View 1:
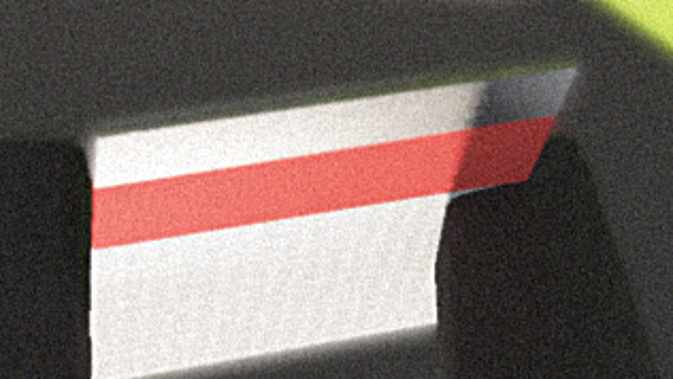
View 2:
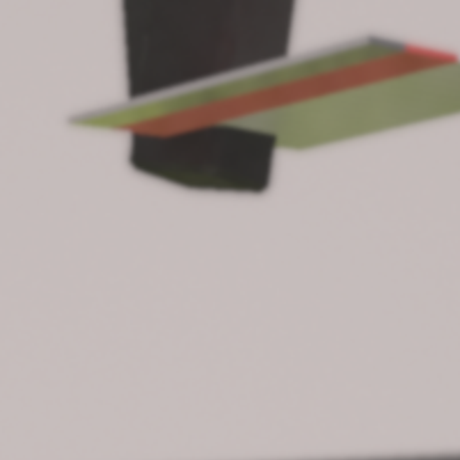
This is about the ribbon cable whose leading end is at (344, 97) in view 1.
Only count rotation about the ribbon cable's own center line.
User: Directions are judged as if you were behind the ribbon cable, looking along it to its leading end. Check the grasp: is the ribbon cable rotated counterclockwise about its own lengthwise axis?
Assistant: no
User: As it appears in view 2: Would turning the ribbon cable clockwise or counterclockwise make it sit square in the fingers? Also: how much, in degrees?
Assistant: clockwise, 13.0°
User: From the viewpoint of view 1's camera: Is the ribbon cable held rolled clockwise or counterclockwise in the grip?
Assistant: counterclockwise
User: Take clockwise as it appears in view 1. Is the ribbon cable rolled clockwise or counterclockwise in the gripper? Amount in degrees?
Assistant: counterclockwise, 13.0°
